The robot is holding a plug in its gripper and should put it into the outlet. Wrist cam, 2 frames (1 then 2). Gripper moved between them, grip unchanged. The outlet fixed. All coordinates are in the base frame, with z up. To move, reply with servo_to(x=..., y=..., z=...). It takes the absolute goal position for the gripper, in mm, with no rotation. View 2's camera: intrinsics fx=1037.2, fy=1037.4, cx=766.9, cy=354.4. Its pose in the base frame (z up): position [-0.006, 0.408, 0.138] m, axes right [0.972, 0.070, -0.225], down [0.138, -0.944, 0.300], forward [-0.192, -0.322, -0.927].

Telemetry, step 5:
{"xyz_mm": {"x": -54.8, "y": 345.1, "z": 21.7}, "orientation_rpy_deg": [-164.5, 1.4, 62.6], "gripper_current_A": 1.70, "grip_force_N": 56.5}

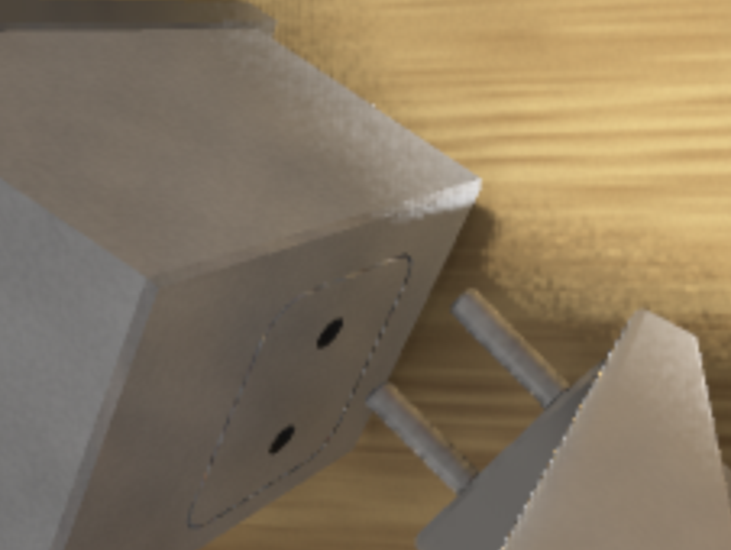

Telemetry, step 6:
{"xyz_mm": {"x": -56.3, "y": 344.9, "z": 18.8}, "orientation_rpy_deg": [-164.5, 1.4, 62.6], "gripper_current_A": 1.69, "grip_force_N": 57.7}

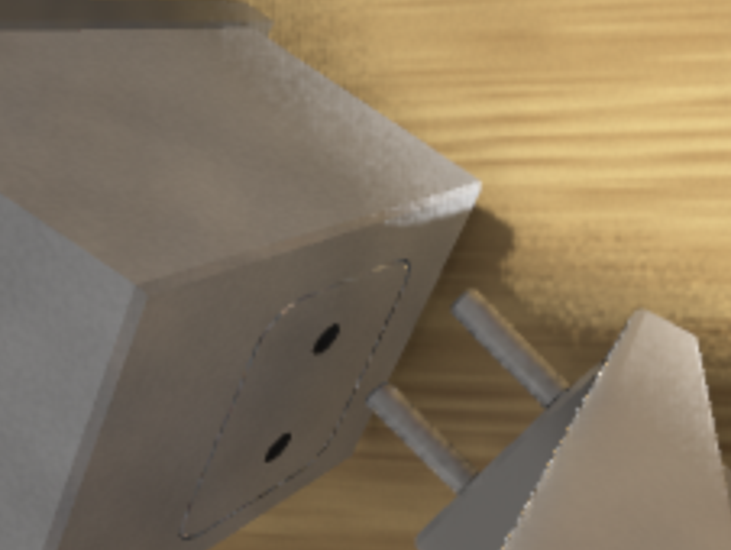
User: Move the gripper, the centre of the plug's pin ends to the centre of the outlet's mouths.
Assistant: servo_to(x=-72.1, y=336.4, z=21.5)
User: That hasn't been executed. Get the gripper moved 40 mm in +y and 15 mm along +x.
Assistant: servo_to(x=-41.3, y=384.9, z=18.8)
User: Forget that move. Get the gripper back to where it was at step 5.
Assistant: servo_to(x=-54.8, y=345.1, z=21.7)
